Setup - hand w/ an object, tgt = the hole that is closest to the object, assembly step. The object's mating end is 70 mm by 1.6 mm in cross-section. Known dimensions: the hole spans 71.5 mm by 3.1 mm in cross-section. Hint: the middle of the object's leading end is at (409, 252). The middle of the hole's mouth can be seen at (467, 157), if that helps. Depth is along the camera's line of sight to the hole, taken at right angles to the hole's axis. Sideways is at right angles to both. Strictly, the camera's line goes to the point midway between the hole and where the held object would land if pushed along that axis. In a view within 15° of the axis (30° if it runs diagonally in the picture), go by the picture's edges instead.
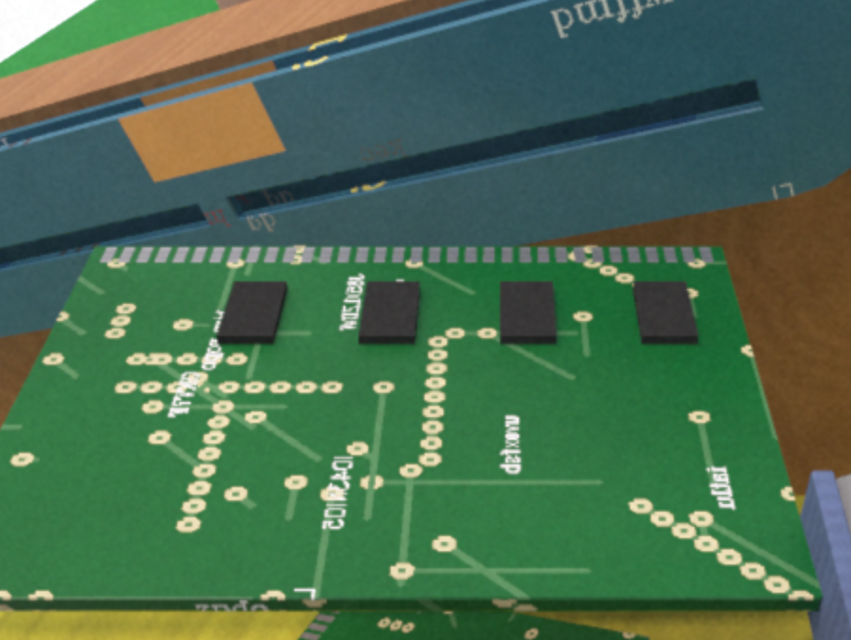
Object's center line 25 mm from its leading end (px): (395, 374)
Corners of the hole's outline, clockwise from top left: (227, 198), (754, 80), (761, 107), (238, 218)
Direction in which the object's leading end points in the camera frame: [0.00, -0.66, 0.75]
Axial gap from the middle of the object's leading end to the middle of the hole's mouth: 18.6 mm
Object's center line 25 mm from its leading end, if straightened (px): (322, 388)
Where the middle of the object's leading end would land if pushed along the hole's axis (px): (461, 169)
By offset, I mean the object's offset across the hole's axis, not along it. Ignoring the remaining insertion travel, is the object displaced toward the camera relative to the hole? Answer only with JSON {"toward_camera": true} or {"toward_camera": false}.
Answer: {"toward_camera": false}
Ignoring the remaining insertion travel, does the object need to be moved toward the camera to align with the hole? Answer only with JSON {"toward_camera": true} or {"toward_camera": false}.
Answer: {"toward_camera": true}
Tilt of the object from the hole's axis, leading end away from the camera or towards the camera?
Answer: Away
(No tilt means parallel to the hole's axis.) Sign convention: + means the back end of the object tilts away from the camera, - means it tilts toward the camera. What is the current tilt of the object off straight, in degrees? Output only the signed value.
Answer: -14
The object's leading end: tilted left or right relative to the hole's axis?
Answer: Left
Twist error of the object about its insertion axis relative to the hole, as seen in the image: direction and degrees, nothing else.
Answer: clockwise 21°
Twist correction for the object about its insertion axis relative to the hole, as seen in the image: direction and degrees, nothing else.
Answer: counterclockwise 21°
